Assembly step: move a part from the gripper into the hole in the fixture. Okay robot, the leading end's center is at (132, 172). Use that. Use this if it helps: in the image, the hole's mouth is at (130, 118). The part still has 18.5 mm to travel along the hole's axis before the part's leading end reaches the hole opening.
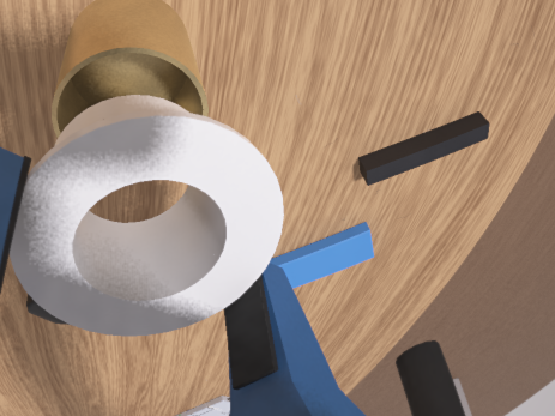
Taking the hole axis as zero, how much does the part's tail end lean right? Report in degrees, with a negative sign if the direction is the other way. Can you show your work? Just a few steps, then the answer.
Leading end at (132, 172)
20 mm back along its center line: (148, 236)
If it were straight, that would be at (134, 252)
The difference has a component of 14.4 px right
At about 6.19 px/mm, that's 14.4 / 6.19 = 2.3 mm
Its tail end leans asin(2.3 / 20) = 7° that way, so its leading end points left
So: 7
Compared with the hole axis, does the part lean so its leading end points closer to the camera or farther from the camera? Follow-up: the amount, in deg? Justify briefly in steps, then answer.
If it were straight, the part would be seen about 41° from end-on
It's seen about 32° from end-on
Its tail end leans 41 - 32 = 9° closer to the camera, so its leading end points farther from the camera
So: farther, 9°
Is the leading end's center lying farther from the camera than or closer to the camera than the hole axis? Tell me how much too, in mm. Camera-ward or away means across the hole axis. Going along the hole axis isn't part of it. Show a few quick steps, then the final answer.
Leading end at (132, 172), hole at (130, 118)
Gap along the axis ≈ 18.5 mm
Pushed straight in, it lands at (130, 119)
Its miss has a component of 0.7 px farther from the camera
Scale that way ≈ 3.64 px/mm
Offset = 0.7 / 3.64 = 0.2 mm
So: farther, 0.2 mm
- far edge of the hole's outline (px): (131, 173)
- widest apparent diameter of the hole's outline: 145 px
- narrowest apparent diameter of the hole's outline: 121 px
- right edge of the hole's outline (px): (202, 117)
